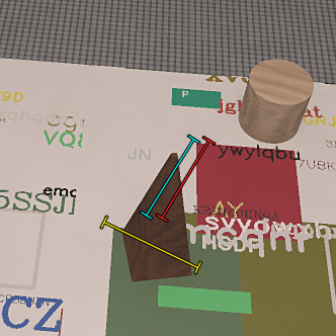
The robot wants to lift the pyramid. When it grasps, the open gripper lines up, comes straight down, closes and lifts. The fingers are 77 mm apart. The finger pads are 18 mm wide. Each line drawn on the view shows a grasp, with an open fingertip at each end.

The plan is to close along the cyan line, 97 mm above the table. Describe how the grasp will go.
It's held firmly, and lifts cleanly.
